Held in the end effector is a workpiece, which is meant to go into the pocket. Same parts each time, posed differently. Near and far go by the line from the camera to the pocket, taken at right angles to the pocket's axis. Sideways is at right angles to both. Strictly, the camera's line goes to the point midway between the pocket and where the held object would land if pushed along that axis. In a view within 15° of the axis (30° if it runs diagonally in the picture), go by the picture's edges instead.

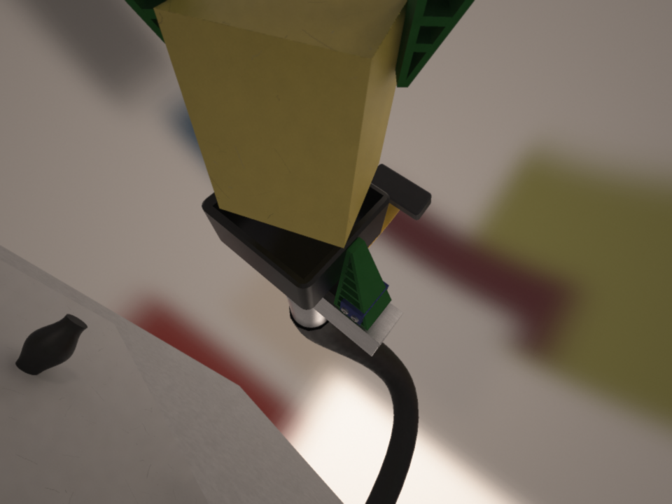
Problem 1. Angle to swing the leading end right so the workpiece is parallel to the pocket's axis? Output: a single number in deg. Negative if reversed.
3
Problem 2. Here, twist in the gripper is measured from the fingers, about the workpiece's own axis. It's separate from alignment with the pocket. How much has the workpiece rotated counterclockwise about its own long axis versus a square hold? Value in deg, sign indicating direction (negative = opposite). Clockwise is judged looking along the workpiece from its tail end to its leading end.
-18
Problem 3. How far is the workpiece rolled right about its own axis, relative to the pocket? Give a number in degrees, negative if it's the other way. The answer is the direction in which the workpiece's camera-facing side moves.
20
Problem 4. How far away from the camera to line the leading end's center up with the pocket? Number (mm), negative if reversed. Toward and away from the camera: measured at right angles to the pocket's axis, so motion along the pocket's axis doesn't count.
5.9
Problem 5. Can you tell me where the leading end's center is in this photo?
(305, 184)
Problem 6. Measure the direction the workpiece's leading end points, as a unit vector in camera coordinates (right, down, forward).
[-0.07, 0.57, 0.82]

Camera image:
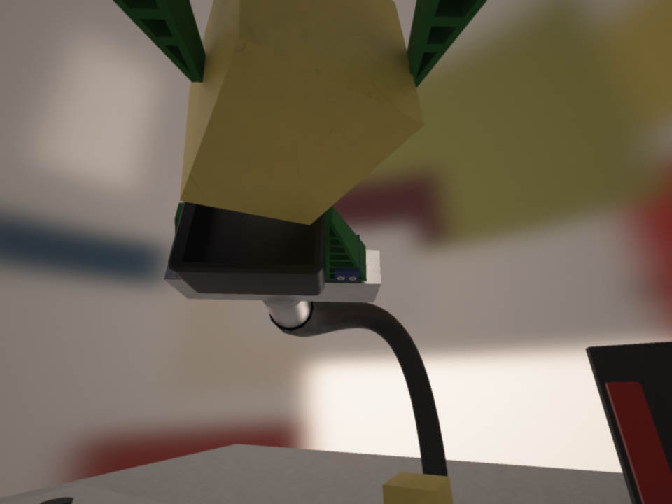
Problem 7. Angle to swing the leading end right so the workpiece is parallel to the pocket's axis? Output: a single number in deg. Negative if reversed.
29
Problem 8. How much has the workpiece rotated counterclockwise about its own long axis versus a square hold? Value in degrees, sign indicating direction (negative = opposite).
8
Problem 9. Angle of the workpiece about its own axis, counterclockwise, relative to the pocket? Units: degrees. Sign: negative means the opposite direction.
8
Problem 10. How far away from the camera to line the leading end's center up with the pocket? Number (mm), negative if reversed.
-6.4
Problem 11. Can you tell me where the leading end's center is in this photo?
(251, 159)
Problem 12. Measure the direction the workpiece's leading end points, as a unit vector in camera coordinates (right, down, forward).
[-0.54, 0.35, 0.77]

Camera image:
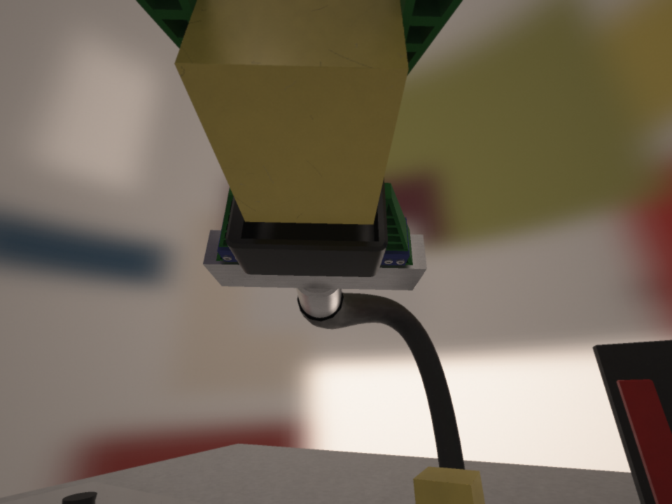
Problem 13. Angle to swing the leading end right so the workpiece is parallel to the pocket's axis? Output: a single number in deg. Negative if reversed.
0
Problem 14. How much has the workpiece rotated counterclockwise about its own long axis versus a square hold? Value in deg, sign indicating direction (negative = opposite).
0
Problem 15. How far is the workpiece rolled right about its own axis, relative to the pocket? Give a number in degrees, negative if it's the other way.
0
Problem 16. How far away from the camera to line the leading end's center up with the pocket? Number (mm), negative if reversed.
0.0
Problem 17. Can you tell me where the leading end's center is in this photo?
(312, 172)
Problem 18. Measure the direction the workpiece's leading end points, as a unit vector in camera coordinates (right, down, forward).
[-0.01, 0.44, 0.90]

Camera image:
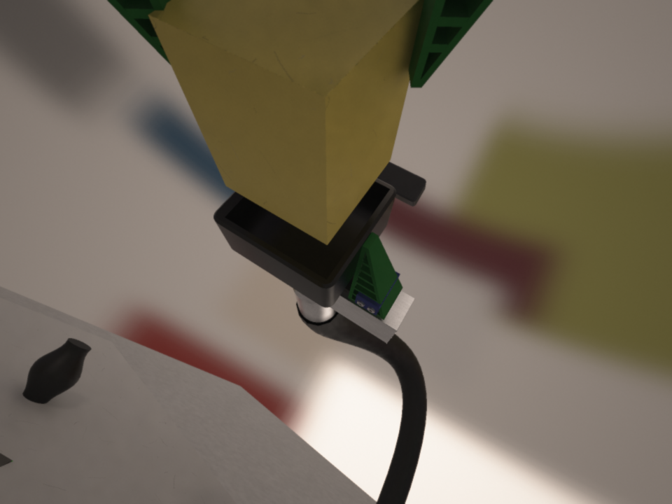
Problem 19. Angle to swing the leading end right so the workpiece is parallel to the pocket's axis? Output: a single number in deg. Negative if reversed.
0
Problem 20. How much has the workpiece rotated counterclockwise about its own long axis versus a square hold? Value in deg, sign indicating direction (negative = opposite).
-32
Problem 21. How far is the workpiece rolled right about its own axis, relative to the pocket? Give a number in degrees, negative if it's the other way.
0
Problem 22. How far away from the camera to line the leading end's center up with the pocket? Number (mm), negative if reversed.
-1.8
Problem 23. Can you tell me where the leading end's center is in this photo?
(310, 172)
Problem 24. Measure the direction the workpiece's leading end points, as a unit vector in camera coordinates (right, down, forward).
[-0.02, 0.44, 0.90]

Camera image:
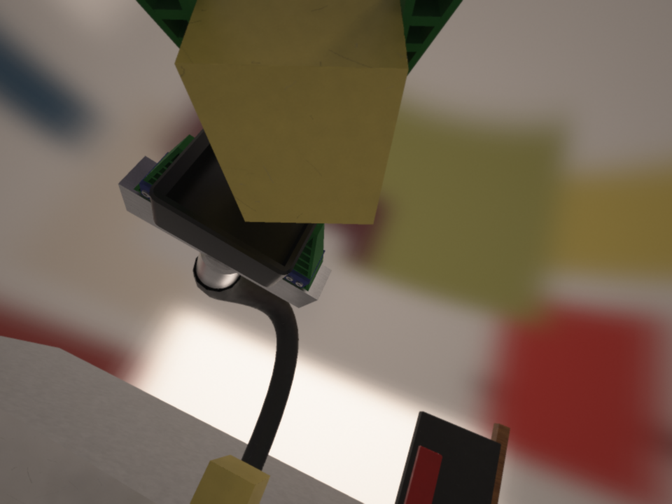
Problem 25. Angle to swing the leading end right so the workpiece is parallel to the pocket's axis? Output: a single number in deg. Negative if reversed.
-25
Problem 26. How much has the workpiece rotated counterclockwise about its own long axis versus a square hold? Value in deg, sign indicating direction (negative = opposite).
0
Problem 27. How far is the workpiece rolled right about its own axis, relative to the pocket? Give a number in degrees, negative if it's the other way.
22
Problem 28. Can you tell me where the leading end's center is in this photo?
(312, 172)
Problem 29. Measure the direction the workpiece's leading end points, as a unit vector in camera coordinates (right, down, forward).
[-0.01, 0.44, 0.90]

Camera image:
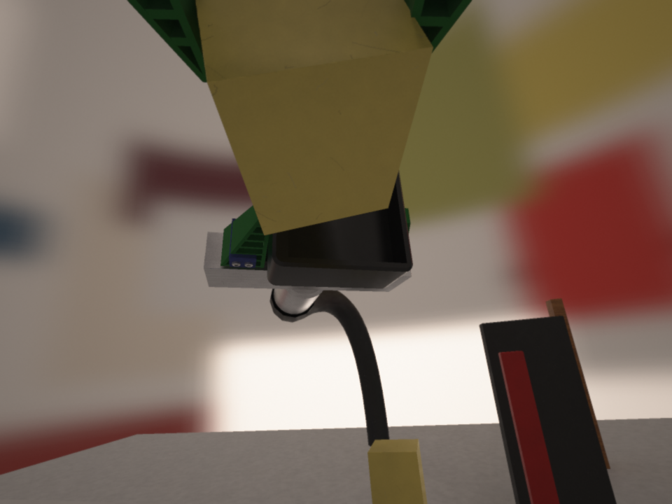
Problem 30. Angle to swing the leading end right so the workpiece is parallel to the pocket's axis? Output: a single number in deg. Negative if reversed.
-14
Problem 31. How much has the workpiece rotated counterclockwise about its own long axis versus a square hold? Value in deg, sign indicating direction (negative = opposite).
16
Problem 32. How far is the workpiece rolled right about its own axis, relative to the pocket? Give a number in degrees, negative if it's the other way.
12
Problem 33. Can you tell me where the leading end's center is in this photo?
(313, 172)
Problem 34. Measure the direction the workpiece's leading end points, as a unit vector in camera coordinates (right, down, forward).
[-0.01, 0.44, 0.90]

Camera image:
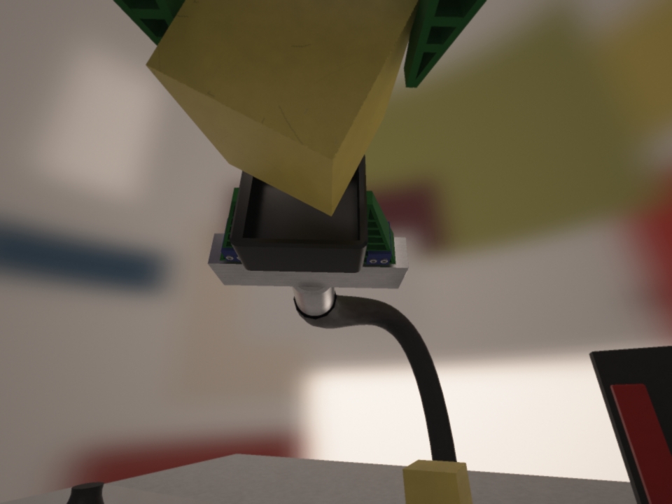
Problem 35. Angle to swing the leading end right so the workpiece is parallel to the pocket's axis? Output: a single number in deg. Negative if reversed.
-2
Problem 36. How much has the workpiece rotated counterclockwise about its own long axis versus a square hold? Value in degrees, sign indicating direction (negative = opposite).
-26
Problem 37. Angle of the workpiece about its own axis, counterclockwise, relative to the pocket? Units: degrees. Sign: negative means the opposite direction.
-26
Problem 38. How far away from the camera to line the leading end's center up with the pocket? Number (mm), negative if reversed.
-3.5
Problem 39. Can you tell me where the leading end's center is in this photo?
(307, 140)
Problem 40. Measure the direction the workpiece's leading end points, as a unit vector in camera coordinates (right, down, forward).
[-0.02, 0.09, 1.00]

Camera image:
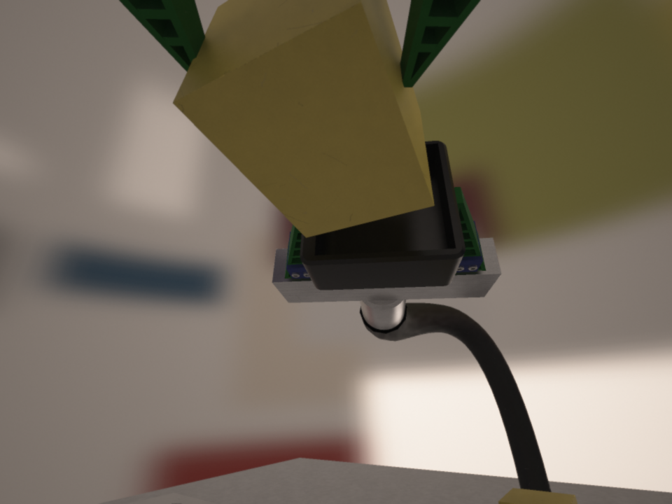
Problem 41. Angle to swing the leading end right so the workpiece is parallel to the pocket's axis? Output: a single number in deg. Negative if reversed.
-18
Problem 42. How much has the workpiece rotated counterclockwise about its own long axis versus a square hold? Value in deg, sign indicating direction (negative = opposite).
-1
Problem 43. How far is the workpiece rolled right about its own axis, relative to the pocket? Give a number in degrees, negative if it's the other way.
0
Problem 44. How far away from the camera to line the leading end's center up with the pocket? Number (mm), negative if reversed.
-0.5
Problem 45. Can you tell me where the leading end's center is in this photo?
(364, 173)
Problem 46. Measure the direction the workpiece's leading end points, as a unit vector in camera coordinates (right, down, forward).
[0.44, 0.48, 0.76]
